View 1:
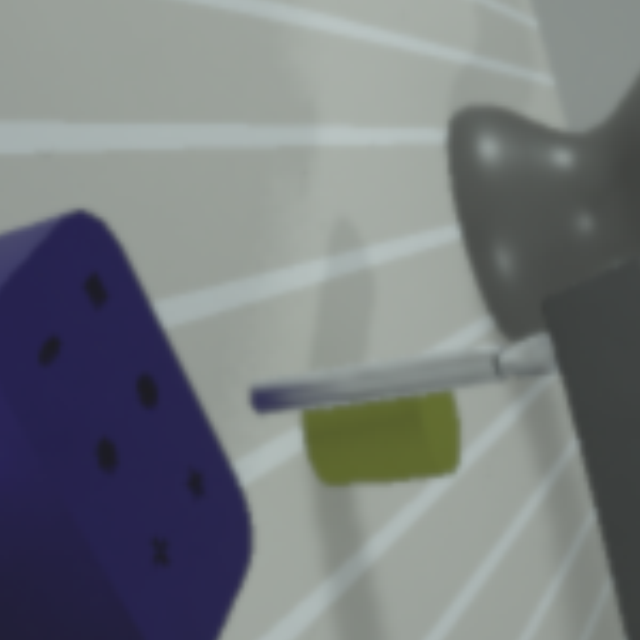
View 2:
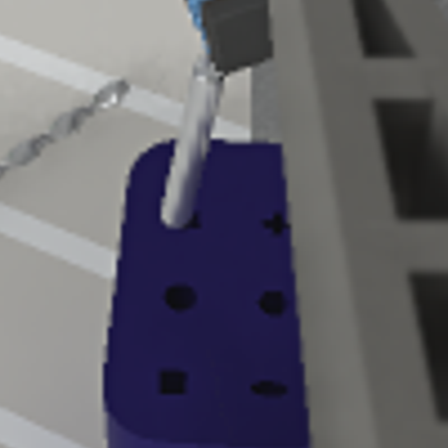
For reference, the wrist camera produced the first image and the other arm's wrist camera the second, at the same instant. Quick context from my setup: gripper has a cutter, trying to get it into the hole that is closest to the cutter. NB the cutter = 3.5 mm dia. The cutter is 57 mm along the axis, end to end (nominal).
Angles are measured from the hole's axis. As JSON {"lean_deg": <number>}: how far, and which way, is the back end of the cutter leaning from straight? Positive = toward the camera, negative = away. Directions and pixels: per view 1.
{"lean_deg": 9}
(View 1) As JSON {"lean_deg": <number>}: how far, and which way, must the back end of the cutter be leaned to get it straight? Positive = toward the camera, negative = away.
{"lean_deg": -9}
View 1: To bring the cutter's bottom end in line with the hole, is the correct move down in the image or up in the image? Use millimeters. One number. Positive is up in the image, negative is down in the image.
3
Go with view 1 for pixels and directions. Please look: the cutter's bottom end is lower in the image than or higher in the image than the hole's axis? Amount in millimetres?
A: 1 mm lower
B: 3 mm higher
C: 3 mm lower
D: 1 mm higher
C
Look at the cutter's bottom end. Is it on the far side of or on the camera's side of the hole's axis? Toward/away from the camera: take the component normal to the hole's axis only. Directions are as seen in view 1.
Far side
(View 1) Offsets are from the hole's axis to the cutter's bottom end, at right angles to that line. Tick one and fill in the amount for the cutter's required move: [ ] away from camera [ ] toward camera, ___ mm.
Toward camera, 2 mm
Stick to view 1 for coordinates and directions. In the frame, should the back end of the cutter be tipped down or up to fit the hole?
up
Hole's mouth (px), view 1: (147, 391)
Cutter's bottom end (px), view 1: (257, 397)
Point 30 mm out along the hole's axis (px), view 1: (437, 326)
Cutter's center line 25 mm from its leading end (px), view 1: (498, 362)
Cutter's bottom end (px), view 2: (175, 217)
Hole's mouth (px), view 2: (180, 297)
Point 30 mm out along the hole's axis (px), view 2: (175, 124)
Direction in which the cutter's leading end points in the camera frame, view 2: [-0.09, 0.70, 0.71]
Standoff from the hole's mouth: 10 mm
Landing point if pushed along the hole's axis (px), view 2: (177, 272)
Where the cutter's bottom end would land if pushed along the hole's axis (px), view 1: (164, 417)
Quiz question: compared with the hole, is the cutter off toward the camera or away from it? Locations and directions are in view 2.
Away from it
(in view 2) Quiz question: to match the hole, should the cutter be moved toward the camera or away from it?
Toward it
